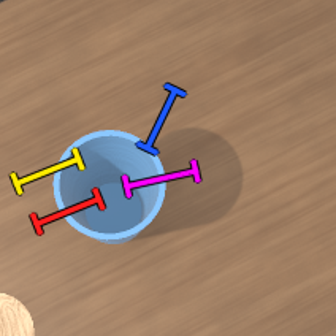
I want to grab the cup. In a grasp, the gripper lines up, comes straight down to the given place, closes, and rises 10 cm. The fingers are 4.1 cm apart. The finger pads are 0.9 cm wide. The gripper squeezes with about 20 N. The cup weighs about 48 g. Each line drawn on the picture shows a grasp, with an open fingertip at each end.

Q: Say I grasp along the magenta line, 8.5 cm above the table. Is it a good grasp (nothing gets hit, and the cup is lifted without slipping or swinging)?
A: No.
